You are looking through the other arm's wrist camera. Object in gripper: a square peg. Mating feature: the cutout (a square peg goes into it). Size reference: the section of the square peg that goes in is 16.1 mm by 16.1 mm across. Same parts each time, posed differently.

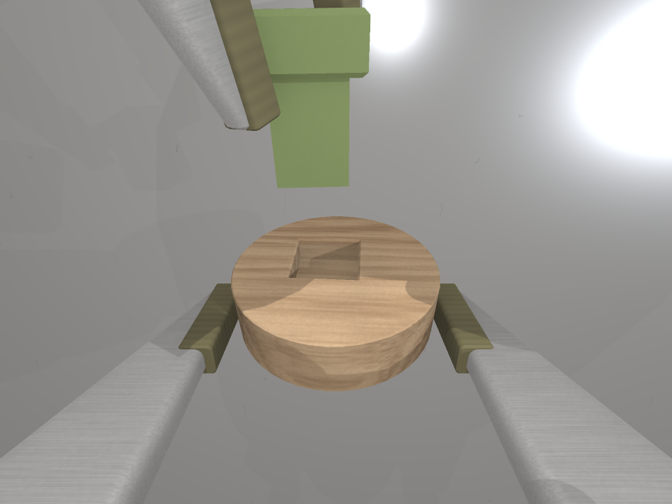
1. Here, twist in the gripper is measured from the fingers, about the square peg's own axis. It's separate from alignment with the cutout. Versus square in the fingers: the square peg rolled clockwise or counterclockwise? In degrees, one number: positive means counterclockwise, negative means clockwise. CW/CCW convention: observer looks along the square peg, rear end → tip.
31.3
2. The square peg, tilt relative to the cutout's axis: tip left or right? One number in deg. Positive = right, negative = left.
0.0

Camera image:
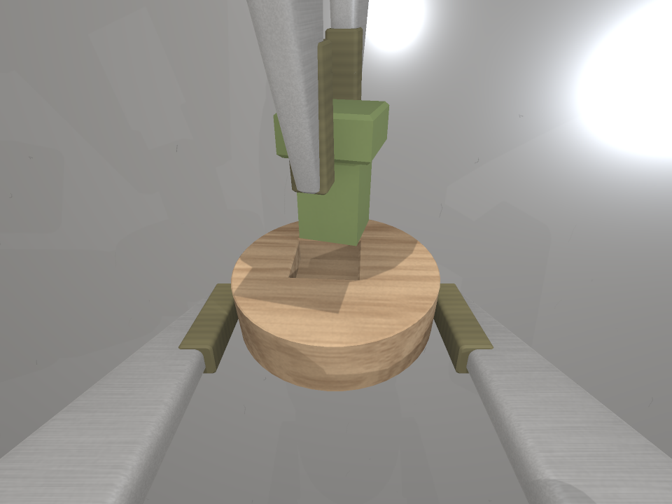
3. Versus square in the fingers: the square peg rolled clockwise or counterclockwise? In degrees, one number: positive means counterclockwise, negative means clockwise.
-1.5
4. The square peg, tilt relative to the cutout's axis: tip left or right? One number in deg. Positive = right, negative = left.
-1.0

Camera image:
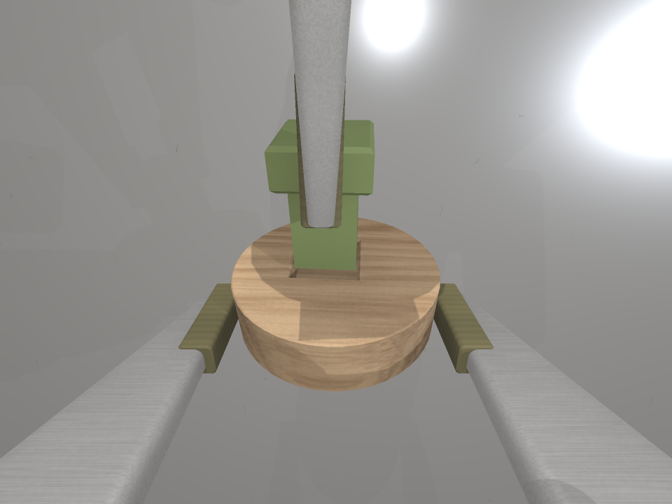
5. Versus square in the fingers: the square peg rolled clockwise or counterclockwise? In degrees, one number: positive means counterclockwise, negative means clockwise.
-6.9
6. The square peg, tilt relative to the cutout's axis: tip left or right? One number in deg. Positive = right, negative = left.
-0.2

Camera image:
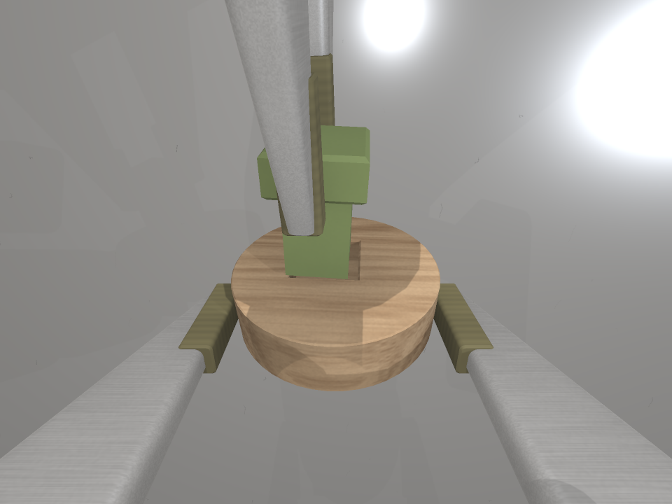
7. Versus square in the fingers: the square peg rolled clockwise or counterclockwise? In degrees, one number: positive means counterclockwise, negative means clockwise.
0.0
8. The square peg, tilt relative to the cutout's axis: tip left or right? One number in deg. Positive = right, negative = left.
-2.0

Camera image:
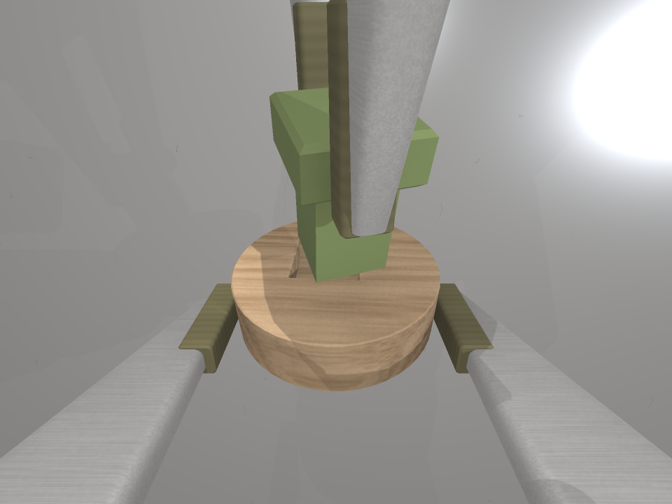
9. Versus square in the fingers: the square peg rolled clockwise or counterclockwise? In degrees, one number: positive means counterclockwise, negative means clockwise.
5.5
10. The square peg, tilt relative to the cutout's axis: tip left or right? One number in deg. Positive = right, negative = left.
-2.5

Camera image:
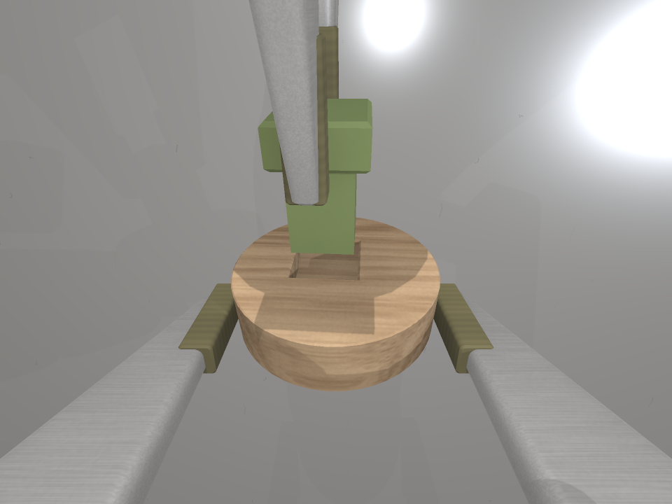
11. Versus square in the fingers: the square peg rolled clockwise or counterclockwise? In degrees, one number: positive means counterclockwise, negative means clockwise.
0.0
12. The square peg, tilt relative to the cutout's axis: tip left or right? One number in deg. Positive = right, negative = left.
0.0

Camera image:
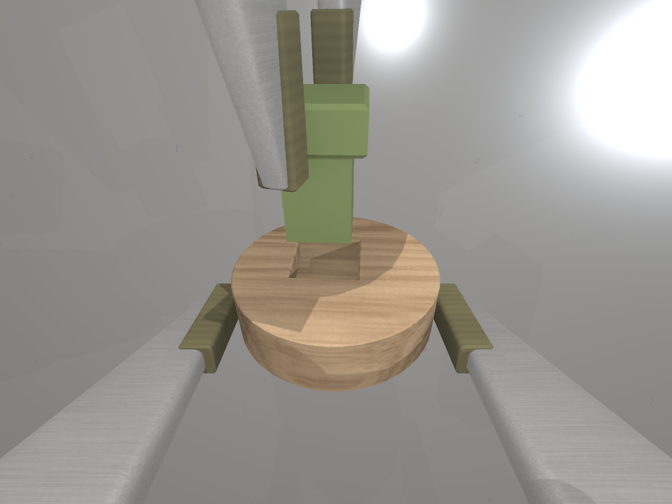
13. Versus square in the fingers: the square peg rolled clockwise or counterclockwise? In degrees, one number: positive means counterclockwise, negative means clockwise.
13.8
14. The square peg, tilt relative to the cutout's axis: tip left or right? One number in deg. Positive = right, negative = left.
0.0
